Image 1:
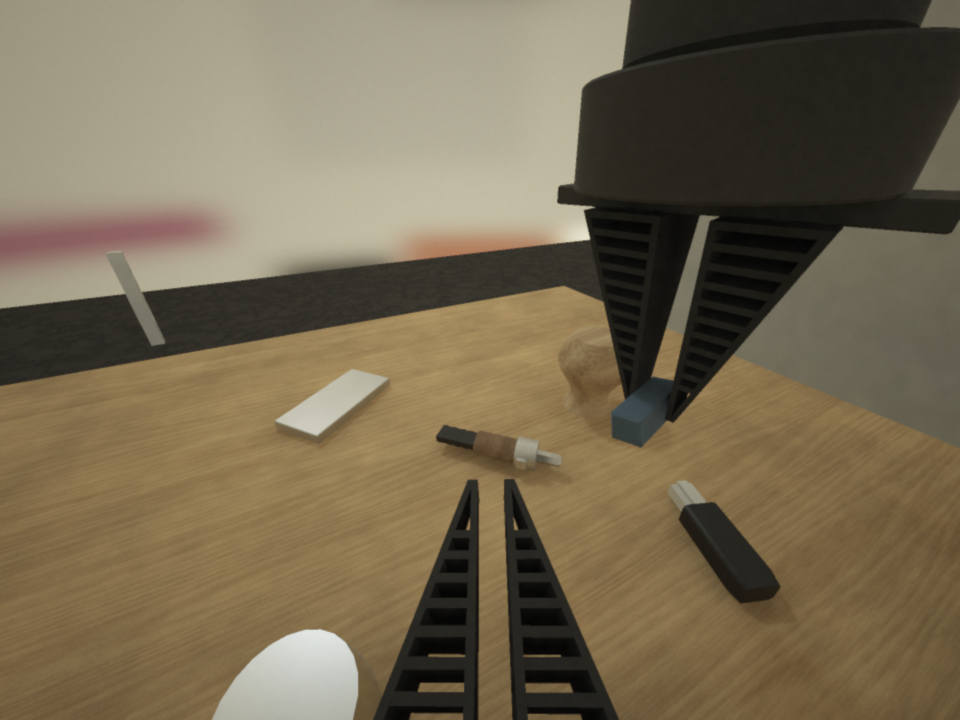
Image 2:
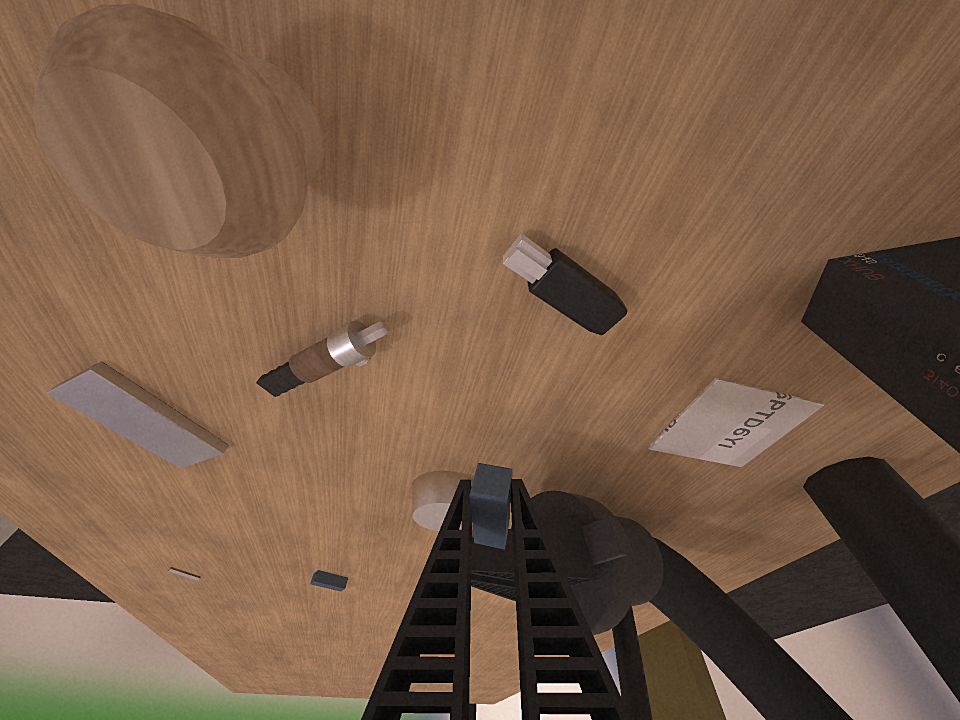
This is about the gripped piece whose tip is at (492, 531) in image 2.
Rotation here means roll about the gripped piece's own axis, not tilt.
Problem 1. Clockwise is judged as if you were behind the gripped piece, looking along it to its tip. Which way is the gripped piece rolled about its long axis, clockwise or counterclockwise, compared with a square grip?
clockwise
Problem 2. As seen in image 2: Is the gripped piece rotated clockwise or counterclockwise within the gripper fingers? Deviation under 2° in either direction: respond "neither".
clockwise
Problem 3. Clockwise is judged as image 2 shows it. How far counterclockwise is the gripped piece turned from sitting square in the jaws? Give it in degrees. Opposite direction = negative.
-12
